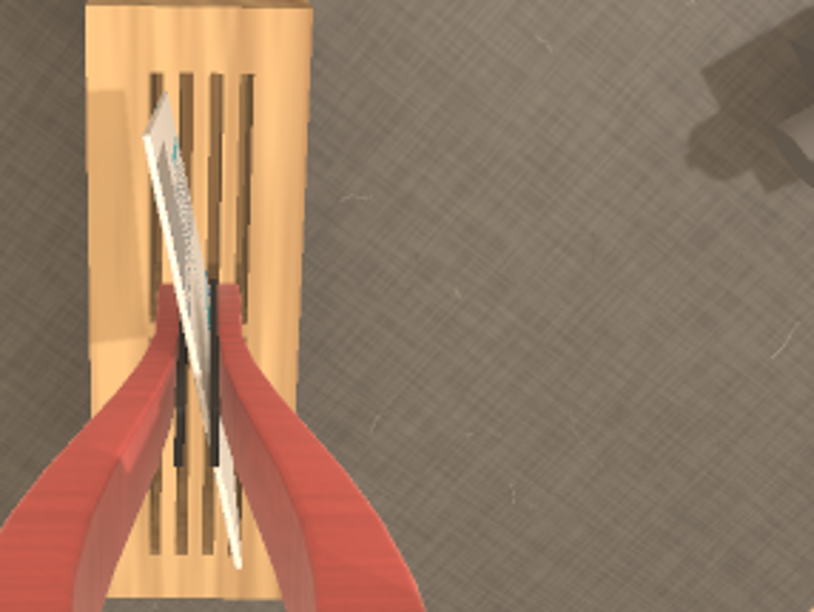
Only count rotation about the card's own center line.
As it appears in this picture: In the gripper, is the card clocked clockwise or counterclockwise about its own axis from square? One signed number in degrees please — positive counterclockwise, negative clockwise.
13

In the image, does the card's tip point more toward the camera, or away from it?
away

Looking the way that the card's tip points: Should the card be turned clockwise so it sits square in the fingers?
yes

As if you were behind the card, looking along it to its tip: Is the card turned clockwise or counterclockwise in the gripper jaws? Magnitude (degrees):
13° counterclockwise
